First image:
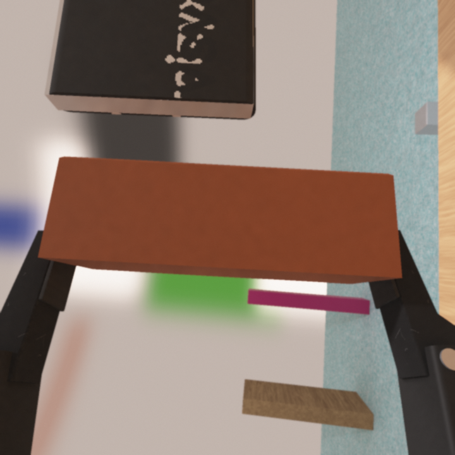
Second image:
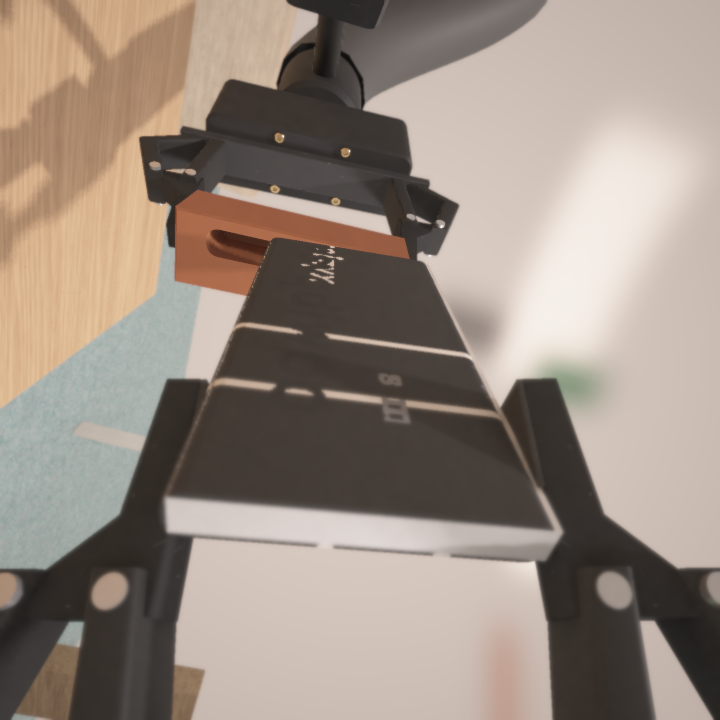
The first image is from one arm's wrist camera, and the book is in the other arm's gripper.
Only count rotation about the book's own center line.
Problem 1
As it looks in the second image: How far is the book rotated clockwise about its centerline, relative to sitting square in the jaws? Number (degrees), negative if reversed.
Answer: 10
